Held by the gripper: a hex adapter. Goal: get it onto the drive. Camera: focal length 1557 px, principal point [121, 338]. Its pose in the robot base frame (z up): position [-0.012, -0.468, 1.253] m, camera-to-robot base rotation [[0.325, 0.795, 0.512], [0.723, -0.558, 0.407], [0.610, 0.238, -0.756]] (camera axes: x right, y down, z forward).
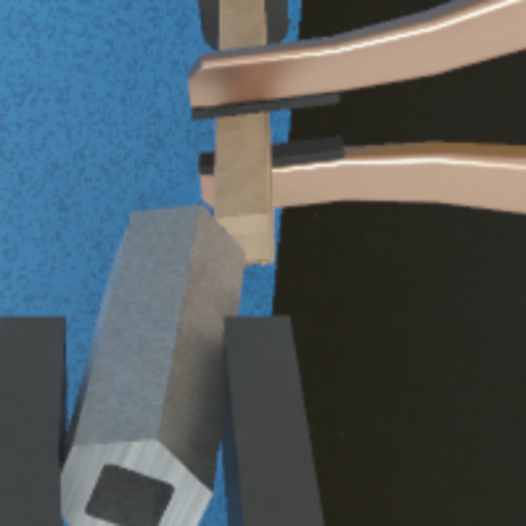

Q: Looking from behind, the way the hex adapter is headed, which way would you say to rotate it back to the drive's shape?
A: Counterclockwise.
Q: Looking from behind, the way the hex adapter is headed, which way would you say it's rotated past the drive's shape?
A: Clockwise.
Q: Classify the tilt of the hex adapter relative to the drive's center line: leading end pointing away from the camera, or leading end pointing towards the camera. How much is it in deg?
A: 2 degrees towards
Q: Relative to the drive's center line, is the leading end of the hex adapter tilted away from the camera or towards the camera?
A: towards
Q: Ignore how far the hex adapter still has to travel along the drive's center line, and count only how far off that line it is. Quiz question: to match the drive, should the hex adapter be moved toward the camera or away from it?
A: Toward it
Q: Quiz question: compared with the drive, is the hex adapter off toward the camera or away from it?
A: Away from it
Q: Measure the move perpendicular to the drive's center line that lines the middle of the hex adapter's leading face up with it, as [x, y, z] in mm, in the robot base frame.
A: [1.2, 5.2, 5.0]
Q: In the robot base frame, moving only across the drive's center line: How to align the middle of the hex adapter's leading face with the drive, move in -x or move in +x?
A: +x
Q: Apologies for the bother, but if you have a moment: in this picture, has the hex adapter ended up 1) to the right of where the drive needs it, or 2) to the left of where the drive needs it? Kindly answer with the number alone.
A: 2
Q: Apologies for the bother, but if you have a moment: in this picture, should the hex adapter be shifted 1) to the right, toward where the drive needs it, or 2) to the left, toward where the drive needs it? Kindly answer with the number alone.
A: 1
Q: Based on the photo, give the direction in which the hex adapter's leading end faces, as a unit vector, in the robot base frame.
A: [0.00, 0.75, -0.66]
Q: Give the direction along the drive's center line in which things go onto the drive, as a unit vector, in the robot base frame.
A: [0.01, 0.69, -0.72]
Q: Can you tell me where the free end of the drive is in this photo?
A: [244, 247]
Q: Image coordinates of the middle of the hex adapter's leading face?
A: [178, 257]
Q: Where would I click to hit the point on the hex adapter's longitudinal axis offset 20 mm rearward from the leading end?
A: [156, 364]
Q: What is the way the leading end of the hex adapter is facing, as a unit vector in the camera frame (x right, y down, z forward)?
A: [0.14, -0.58, 0.81]
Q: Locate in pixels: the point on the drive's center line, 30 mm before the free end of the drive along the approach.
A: [244, 407]
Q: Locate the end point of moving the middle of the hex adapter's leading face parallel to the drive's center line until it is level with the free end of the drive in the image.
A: [178, 254]
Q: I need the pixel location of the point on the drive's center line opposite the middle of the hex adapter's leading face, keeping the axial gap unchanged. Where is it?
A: [244, 250]
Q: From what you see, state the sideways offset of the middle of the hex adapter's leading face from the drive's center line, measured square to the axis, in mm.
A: 7.3
